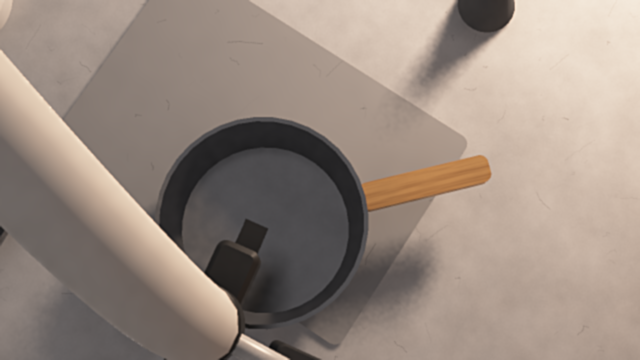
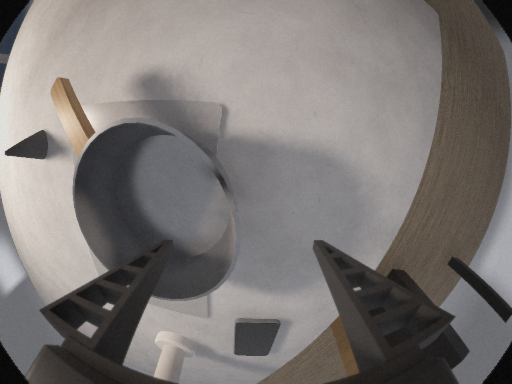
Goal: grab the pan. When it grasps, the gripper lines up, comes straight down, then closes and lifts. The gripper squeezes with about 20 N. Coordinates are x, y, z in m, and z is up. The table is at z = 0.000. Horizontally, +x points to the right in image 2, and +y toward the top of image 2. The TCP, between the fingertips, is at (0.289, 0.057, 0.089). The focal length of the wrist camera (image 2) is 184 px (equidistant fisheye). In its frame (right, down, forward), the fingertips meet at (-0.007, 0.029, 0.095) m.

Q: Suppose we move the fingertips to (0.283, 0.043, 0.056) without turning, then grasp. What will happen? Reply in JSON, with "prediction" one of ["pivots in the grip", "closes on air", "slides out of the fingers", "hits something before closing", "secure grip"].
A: {"prediction": "pivots in the grip"}

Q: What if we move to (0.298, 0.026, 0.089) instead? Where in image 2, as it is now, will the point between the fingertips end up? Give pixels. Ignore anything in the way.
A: (259, 286)

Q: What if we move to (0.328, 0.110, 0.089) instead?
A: (324, 146)

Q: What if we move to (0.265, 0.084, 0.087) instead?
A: (193, 199)

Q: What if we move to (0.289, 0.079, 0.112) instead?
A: (237, 233)
